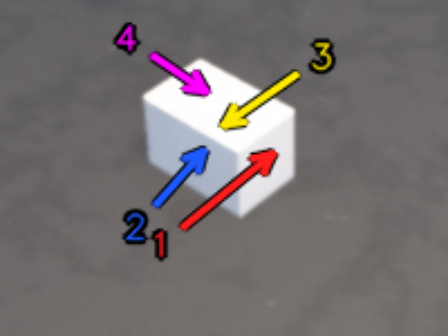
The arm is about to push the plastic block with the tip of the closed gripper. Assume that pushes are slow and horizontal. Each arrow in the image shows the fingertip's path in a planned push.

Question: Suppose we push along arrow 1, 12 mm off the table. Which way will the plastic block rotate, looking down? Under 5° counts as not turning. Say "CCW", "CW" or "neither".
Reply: CCW
